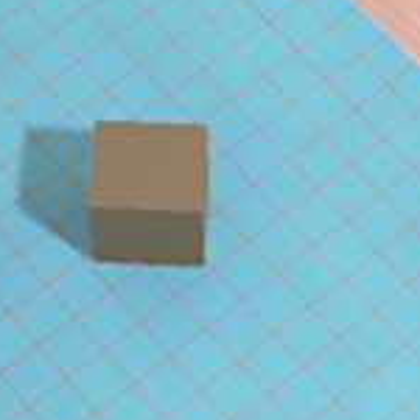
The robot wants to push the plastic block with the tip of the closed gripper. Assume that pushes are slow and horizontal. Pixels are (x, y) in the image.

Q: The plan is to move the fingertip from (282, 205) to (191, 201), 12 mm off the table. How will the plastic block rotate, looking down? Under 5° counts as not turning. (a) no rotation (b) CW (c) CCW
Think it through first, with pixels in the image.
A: In the image, it goes mostly left.
The center of mass is at (150, 195). Projected to the push's height, it's at (151, 199).
The push's line passes through the center of mass.
Pushing left, through the center of mass, slides it with almost no turn.
Answer: a
